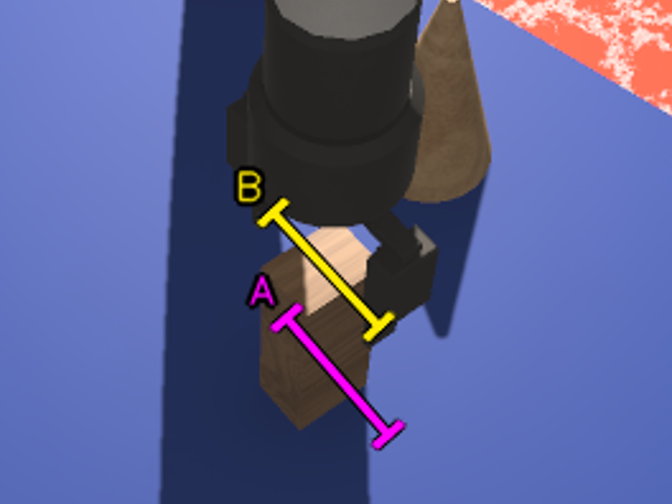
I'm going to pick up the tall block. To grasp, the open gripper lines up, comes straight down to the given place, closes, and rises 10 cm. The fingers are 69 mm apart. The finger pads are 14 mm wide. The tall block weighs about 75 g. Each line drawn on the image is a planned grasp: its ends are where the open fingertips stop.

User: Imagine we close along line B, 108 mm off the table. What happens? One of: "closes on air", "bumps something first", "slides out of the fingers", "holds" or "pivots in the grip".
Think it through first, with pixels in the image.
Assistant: Open fingertips: (273, 212) and (378, 326)
Way in: clear.
Between the pads: nothing. They close 4 mm short of it.
Answer: closes on air
